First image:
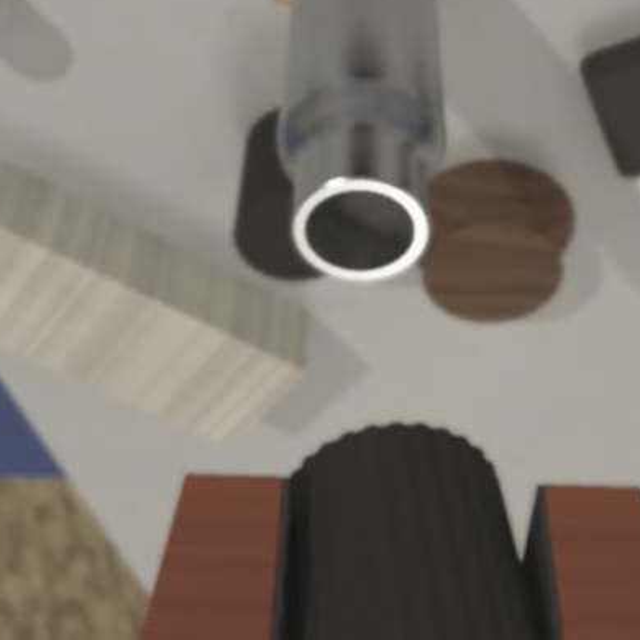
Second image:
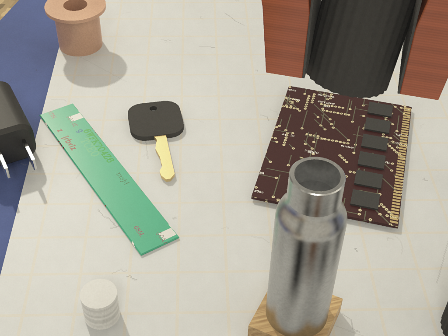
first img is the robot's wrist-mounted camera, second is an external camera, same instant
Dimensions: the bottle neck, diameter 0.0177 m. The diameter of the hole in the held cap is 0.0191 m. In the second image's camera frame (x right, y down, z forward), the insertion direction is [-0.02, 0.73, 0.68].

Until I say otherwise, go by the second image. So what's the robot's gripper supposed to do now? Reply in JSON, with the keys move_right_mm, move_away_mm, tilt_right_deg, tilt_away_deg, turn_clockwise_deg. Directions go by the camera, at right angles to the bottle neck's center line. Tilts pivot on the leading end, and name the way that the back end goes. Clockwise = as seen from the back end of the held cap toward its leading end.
{"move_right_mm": -3.7, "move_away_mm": 1.9, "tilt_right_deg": -7, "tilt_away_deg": -7, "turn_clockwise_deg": 0}
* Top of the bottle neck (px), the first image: (360, 231)
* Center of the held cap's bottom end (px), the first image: (390, 502)
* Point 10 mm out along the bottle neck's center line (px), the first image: (359, 286)
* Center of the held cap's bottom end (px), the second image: (346, 75)
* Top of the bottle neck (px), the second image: (317, 174)
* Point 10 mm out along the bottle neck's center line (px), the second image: (321, 151)
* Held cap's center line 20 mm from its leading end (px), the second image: (367, 6)
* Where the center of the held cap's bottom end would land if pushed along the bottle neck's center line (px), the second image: (328, 180)
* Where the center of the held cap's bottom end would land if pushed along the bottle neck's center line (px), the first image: (388, 242)
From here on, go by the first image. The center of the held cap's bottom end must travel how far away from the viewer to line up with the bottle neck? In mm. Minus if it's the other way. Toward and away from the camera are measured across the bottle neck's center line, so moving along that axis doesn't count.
-2
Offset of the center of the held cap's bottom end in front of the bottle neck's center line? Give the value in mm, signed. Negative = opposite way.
-2
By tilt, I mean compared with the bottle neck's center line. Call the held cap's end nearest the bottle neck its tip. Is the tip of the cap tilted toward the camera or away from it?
away
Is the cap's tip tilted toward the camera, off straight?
No.
